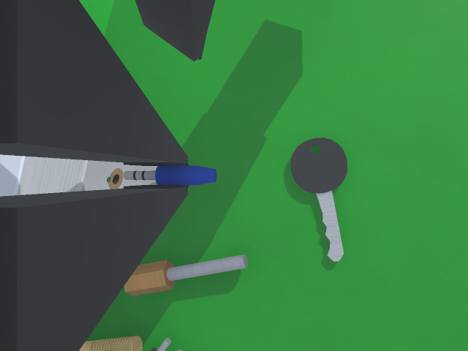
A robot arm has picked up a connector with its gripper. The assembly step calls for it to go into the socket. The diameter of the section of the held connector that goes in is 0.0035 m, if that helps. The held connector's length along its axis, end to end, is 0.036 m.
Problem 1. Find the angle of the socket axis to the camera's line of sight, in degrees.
56 degrees
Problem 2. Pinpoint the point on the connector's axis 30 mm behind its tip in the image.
[199, 175]
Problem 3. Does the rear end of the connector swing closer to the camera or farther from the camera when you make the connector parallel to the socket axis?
closer
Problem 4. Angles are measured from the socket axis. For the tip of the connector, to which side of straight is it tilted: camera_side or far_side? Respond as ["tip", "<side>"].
["tip", "camera_side"]
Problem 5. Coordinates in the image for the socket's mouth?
[116, 179]
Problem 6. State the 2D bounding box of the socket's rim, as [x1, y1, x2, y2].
[112, 174, 119, 184]
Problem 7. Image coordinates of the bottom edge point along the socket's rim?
[114, 184]
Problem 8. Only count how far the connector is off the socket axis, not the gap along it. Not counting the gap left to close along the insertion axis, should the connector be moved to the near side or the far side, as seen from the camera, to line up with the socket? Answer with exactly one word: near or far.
far
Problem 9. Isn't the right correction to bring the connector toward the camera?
No
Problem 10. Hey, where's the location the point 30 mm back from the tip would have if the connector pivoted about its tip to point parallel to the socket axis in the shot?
[194, 195]
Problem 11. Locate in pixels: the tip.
[124, 175]
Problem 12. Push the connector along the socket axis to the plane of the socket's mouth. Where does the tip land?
[110, 171]
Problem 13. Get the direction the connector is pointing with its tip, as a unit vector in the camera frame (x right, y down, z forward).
[-0.98, 0.00, 0.19]
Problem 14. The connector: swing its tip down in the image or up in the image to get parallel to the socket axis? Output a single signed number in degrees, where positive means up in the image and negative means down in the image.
15
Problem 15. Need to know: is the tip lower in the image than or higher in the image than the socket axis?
higher
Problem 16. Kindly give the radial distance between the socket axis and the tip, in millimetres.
5.7 mm
